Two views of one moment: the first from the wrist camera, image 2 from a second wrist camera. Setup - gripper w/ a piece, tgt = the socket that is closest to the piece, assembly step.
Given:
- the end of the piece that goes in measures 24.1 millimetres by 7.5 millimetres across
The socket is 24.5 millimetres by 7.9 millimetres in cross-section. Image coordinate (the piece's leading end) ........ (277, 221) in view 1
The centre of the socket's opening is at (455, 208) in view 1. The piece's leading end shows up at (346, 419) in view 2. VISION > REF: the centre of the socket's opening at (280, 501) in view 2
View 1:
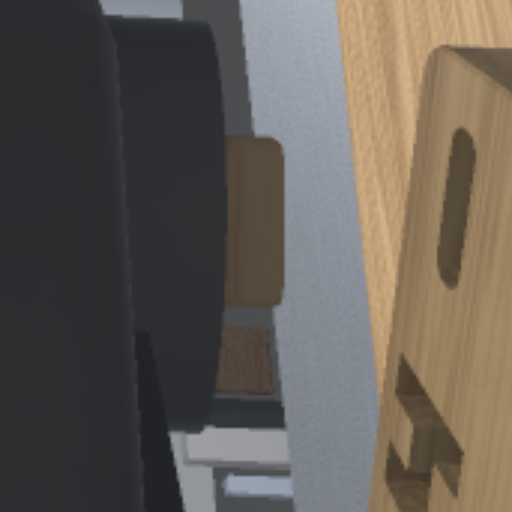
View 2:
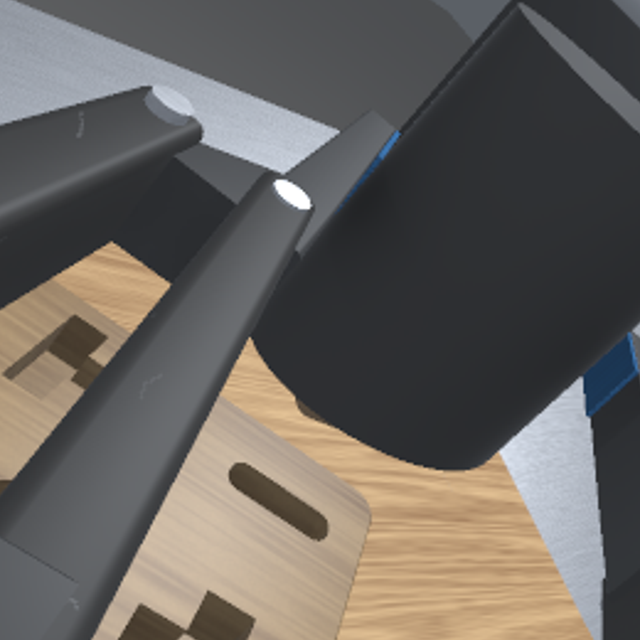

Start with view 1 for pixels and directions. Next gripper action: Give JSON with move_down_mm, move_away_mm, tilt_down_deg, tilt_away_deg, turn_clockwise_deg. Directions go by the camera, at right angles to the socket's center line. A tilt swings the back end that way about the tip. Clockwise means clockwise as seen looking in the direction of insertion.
{"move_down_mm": -2.9, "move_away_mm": 0.5, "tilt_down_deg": 0, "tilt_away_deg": 1, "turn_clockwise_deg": 21}
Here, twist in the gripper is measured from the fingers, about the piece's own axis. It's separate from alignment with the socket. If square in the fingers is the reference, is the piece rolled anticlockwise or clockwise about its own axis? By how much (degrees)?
21° anticlockwise
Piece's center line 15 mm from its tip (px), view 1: (174, 216)
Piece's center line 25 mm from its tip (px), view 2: (428, 336)
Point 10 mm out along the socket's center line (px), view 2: (308, 472)
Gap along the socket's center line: 27 mm
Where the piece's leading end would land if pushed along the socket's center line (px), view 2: (267, 500)
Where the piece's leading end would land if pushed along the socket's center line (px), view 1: (458, 229)
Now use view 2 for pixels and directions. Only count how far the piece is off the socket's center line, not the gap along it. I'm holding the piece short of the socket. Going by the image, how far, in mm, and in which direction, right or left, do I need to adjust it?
2 mm, right
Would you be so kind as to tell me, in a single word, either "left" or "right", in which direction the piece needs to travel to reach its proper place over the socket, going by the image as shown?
right
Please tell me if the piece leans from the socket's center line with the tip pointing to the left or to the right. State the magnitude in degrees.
1° left
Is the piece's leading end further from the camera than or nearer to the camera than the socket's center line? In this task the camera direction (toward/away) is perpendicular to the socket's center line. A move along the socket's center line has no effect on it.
Nearer
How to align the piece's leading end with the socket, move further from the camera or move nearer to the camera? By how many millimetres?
2 mm further
